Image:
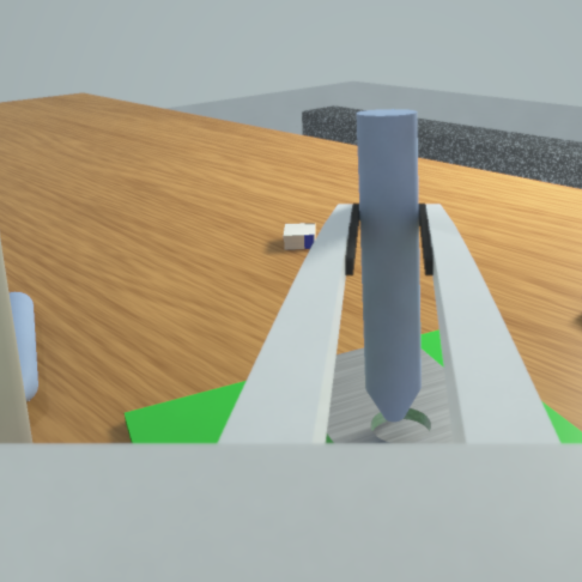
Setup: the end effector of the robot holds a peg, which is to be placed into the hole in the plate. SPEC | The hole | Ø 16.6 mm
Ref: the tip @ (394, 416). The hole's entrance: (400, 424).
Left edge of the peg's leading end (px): (384, 417)
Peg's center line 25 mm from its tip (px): (392, 331)
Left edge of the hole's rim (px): (370, 424)
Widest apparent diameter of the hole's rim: 60 px
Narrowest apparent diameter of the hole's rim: 36 px
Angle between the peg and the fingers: 96°
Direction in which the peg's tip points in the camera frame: [0.02, 0.98, 0.19]
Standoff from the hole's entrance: 2 mm
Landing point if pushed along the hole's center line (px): (394, 422)
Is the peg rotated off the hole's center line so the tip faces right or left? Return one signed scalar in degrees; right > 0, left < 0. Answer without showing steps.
1
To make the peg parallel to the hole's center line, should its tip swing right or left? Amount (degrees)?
1° left
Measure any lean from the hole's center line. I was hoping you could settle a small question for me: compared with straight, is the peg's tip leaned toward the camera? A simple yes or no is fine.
Yes
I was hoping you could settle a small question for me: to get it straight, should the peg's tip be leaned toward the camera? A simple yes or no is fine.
No
